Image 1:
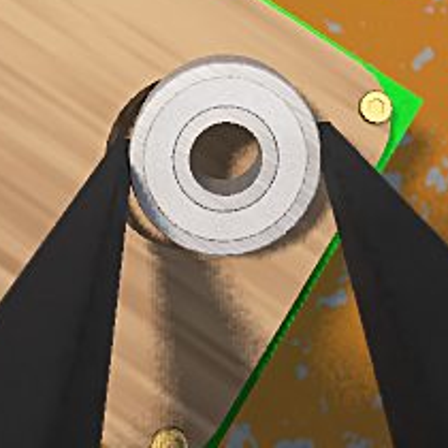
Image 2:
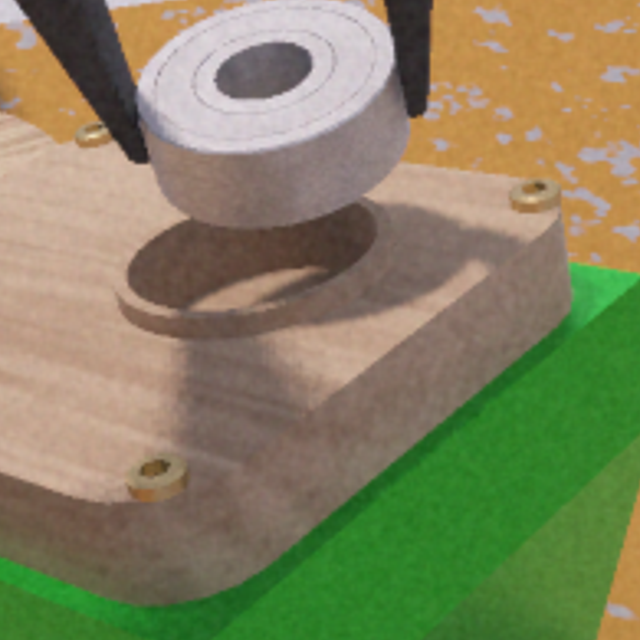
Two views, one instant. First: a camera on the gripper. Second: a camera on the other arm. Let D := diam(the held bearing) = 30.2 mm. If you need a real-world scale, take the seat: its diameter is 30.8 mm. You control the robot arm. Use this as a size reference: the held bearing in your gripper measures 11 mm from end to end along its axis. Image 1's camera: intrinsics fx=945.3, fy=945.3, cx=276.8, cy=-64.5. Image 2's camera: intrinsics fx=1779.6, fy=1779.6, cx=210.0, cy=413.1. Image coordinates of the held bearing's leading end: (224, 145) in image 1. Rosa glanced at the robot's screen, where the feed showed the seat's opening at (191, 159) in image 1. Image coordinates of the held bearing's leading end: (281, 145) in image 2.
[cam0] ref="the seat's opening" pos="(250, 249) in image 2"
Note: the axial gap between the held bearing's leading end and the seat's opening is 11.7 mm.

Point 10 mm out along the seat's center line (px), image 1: (189, 158)
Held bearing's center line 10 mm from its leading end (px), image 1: (225, 158)
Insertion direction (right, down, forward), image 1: [-0.05, 0.26, 0.96]
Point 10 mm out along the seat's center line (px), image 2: (233, 172)
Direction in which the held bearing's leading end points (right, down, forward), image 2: [0.21, 0.70, 0.68]
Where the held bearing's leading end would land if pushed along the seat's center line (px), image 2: (299, 235)
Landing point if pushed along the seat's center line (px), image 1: (224, 148)

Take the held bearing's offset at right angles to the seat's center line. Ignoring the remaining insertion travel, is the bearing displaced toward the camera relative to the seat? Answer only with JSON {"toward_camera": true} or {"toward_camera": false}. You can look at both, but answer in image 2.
{"toward_camera": false}

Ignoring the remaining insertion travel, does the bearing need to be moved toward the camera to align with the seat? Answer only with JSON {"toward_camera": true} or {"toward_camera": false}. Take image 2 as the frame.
{"toward_camera": true}

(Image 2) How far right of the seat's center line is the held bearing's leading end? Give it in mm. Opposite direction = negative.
6.0

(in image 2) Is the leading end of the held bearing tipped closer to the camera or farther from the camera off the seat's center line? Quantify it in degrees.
14.1° farther

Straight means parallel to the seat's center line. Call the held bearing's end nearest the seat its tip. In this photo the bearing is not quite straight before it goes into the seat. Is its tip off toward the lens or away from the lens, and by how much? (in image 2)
Away from the lens, 14.1°

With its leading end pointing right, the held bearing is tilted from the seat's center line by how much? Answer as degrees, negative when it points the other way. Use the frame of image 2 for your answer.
1.2
